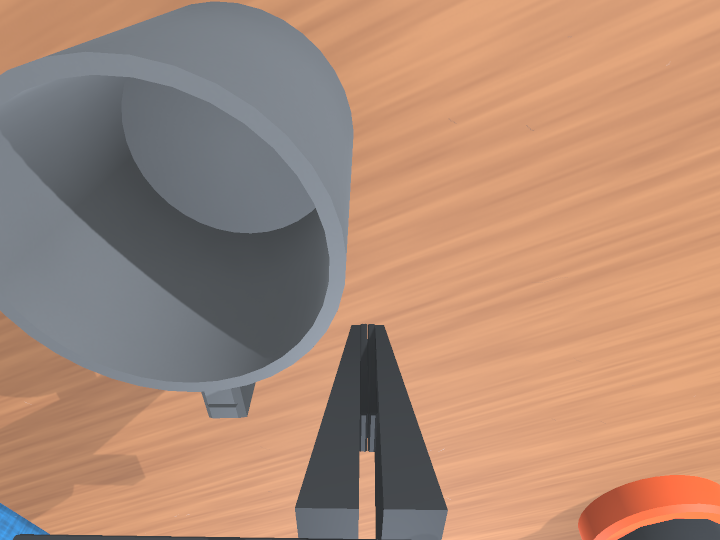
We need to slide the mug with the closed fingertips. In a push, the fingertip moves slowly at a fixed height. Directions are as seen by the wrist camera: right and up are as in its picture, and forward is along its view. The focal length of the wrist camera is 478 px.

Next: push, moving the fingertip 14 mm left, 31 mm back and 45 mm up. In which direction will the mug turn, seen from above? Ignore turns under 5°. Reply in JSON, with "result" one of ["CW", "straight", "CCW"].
{"result": "CCW"}

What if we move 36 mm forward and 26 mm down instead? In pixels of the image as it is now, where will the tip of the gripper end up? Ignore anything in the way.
(365, 398)
